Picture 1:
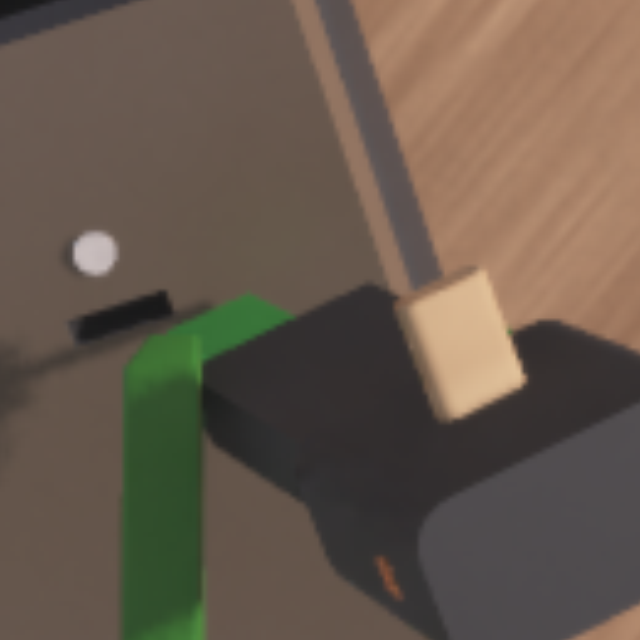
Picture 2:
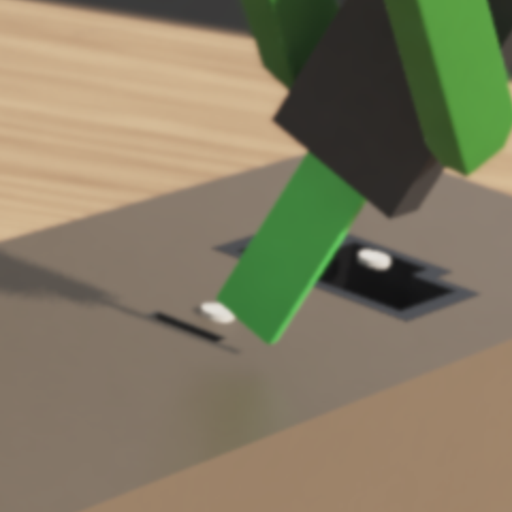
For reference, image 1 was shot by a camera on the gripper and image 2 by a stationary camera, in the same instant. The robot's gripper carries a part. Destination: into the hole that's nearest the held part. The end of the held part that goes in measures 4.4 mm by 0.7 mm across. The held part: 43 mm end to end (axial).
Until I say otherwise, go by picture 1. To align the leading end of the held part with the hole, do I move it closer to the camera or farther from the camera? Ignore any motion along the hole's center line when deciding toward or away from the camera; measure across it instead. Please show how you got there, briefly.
Picture 1: tip at (209, 318), hole at (120, 318)
Picture 2: tip at (244, 321), hole at (185, 326)
Let g be the gap along the axis, d the offset away from picture 1's camera, and s the offset to the right in picture 1
s ≈ 4.2 mm
In picture 1 it looks -0.7 mm out along the axis: 0.32 g + 0.95 d - 0.04 s = -0.7
In picture 2 it looks 0.9 mm out along the axis: 0.95 g - 0.18 d - 0.27 s = 0.9
Solving: g = 1.9 mm, d = -1.2 mm
So: Farther
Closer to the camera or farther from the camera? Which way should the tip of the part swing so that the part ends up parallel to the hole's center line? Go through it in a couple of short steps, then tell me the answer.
Tip at (209, 318)
30 mm back along its center line: (446, 446)
If it were straight, that would be at (191, 572)
The difference has a component of 136.2 px closer to the camera
At about 24.51 px/mm, that's 136.2 / 24.51 = 5.6 mm
Its back end leans asin(5.6 / 30) = 11° that way, so its tip points farther from the camera
So: Closer
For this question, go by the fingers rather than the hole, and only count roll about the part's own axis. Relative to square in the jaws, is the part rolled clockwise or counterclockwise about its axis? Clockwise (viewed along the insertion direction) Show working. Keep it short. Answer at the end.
Across its tip, its midline runs from (167, 338) to (250, 299)
Square in the fingers, that would run from (164, 323) to (253, 314)
So it's rolled about 20° counterclockwise
So: Counterclockwise
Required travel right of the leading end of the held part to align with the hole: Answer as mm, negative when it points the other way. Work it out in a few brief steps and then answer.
Tip at (209, 318), hole at (120, 318)
Gap along the axis ≈ 1.9 mm
Pushed straight in, it lands at (210, 306)
Its miss has a component of 87.9 px right
Scale that way ≈ 20.92 px/mm
Offset = 87.9 / 20.92 = 4.2 mm
So: -4.2
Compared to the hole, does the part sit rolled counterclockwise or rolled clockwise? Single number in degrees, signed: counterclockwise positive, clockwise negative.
2
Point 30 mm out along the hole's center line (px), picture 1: (80, 567)
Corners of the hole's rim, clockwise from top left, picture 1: (67, 322), (164, 291), (173, 313), (76, 344)
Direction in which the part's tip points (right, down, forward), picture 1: [-0.36, -0.23, 0.90]
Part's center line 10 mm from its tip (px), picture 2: (328, 189)
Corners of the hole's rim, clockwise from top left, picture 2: (146, 315), (157, 311), (225, 337), (214, 341)
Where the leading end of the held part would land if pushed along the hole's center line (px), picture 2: (238, 352)
